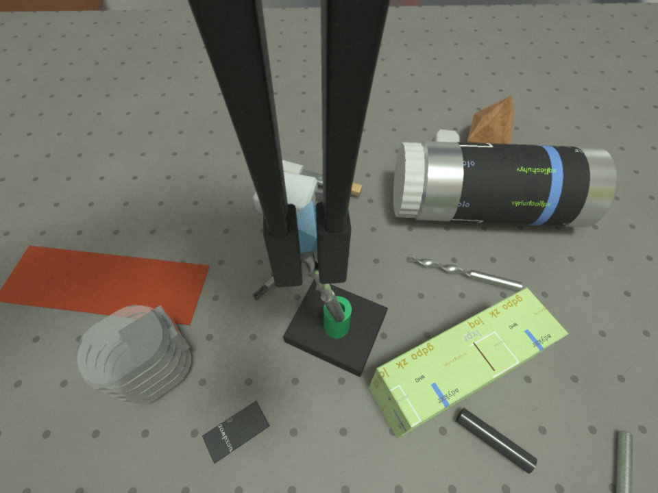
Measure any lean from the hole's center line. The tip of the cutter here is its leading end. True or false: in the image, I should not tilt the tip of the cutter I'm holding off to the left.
False

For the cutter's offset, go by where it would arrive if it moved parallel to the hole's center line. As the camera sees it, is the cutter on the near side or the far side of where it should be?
the near side

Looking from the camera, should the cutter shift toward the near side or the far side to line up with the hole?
Far side

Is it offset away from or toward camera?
Toward

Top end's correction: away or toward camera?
away

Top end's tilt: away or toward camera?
toward

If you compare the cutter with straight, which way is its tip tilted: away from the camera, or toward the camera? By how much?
Away from the camera, 6 degrees

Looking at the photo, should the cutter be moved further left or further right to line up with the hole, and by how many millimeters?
Further left, 1 mm

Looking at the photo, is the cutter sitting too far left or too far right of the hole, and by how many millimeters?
Too far right, 1 mm
